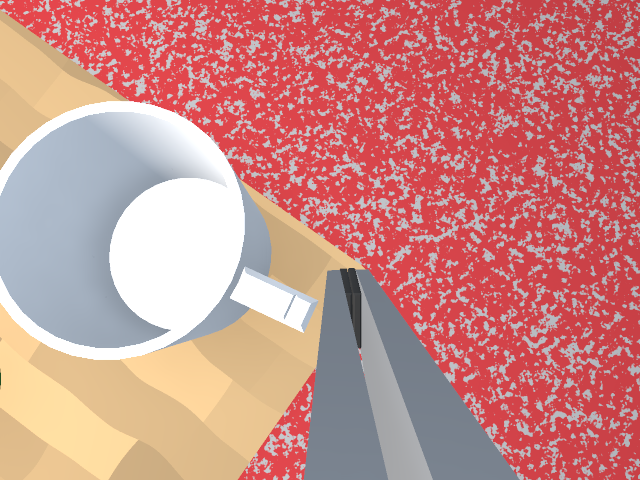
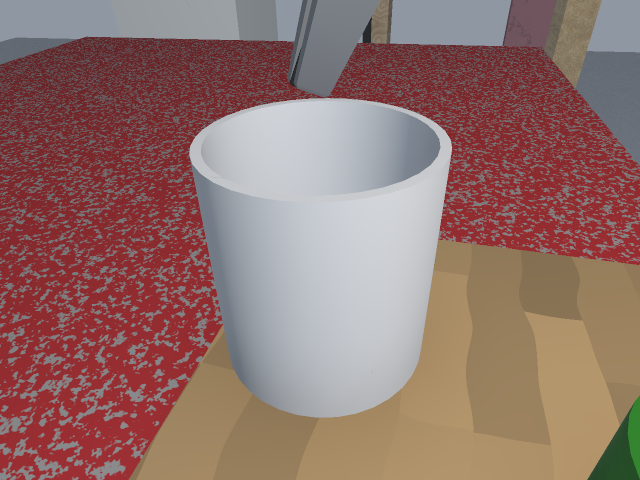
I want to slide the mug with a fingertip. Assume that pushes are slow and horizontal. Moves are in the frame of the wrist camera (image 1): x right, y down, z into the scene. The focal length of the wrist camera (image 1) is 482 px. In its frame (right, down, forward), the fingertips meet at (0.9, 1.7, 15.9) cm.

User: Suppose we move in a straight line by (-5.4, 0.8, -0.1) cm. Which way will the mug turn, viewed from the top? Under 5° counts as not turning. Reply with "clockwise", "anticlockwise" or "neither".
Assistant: clockwise

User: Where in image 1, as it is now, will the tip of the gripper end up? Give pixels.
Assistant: (181, 317)
